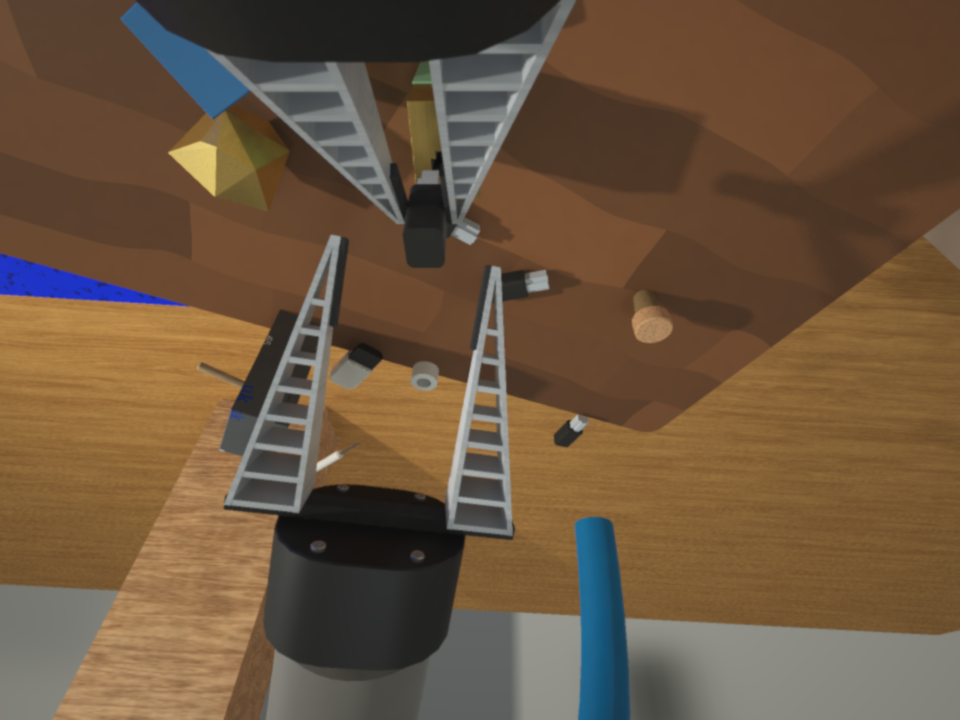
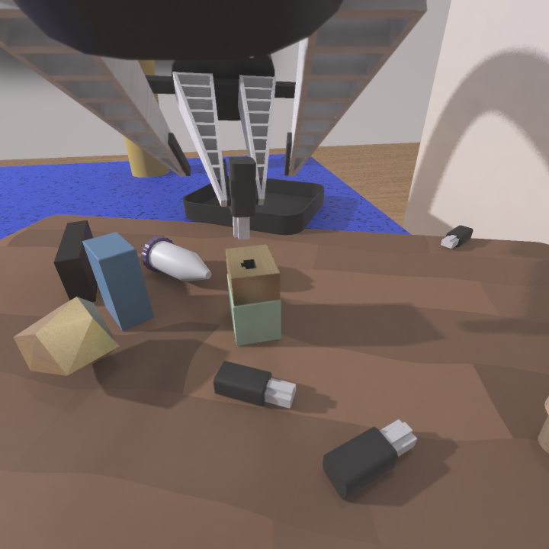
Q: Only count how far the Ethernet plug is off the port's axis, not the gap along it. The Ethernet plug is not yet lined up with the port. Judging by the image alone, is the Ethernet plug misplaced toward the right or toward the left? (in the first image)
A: Toward the left
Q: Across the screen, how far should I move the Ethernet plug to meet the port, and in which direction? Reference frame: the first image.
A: 3.5 mm to the right
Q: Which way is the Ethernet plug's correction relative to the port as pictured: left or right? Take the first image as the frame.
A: Right
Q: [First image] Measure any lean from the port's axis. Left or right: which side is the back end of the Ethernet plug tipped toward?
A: Right
